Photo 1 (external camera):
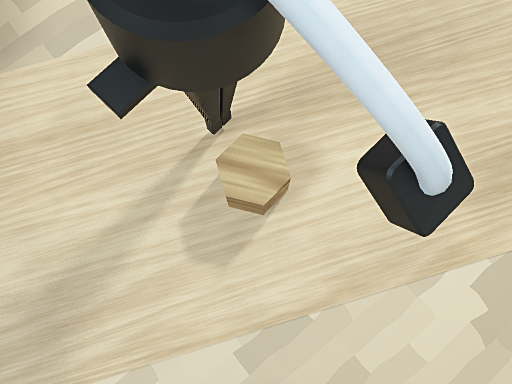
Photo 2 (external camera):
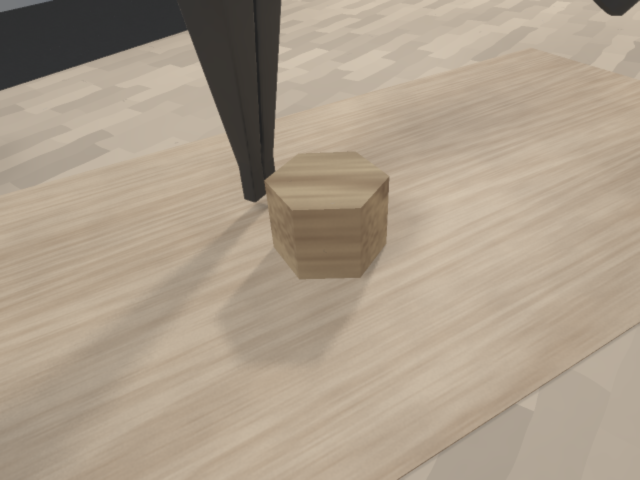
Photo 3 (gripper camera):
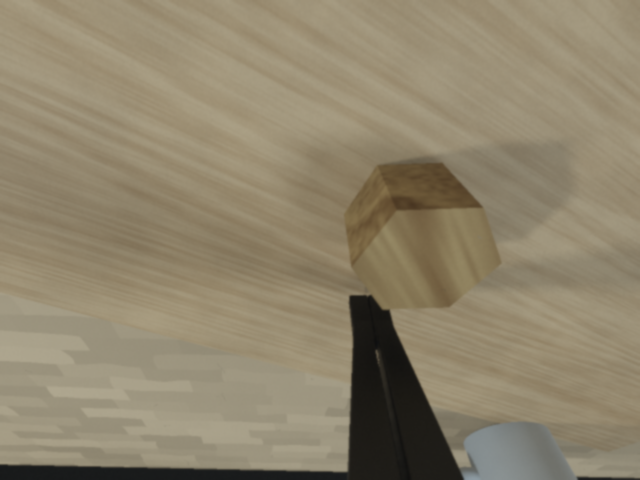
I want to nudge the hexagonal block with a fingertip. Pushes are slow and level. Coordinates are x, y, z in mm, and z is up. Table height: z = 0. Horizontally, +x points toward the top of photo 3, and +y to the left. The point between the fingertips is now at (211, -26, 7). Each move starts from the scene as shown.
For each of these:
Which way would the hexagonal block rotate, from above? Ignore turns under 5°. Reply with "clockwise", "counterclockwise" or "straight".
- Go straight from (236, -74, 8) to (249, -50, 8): straight
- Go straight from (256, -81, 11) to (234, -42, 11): clockwise
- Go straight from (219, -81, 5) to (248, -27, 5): clockwise
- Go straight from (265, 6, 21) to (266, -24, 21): clockwise
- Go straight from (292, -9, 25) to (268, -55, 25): clockwise
